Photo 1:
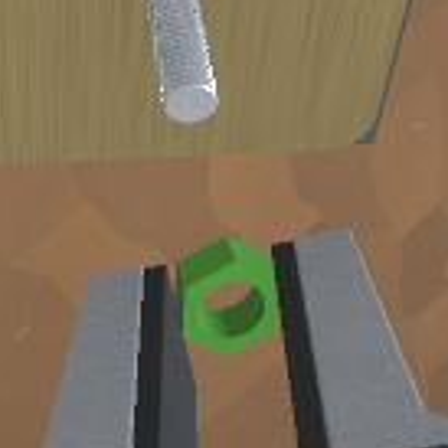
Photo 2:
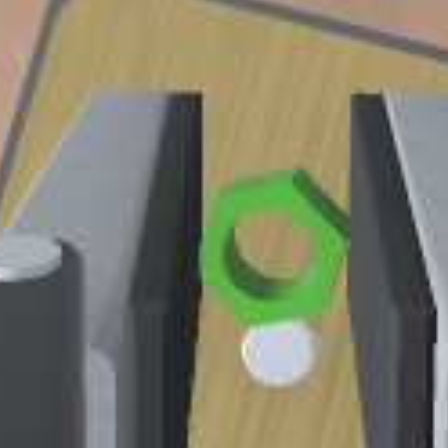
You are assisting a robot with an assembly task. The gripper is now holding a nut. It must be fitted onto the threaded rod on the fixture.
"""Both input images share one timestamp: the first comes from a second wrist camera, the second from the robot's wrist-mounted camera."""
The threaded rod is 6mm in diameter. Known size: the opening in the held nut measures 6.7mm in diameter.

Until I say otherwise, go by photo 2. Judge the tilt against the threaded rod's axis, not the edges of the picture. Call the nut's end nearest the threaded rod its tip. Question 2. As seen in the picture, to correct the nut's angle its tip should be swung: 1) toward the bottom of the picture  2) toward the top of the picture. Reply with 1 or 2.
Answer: 1

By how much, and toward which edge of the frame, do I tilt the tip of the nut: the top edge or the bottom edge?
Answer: 19° toward the bottom edge

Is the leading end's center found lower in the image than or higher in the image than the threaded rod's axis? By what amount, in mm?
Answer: Higher, 8.6 mm

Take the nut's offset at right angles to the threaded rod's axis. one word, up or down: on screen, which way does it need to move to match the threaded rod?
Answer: down

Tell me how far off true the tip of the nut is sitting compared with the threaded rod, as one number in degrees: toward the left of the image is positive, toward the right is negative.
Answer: -7°

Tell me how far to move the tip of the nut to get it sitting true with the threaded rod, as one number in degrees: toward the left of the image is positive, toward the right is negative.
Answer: 7°
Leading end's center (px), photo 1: (221, 281)
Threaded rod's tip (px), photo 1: (190, 104)
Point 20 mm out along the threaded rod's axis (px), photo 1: (217, 254)
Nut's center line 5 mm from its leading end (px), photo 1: (231, 309)
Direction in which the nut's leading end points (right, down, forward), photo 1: [-0.22, -0.44, 0.87]
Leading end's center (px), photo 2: (280, 235)
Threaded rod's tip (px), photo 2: (278, 350)
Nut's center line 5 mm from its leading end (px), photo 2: (269, 255)
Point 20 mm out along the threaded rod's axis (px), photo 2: (270, 356)
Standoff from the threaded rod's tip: 17.0 mm
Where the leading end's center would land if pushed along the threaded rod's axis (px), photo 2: (286, 244)
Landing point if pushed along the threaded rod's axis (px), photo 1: (199, 158)

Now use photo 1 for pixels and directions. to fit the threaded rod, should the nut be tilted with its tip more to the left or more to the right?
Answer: right

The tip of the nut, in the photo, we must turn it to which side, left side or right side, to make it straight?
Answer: right

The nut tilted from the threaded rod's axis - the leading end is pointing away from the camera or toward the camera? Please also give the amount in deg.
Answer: Away, 20 degrees
